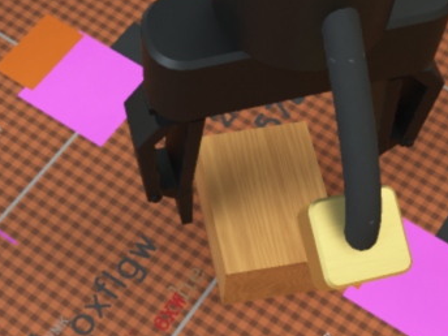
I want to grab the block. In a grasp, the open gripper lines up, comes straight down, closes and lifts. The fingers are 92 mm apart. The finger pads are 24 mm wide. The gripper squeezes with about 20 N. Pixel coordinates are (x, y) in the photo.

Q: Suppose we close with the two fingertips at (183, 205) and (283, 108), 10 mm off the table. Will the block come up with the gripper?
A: No
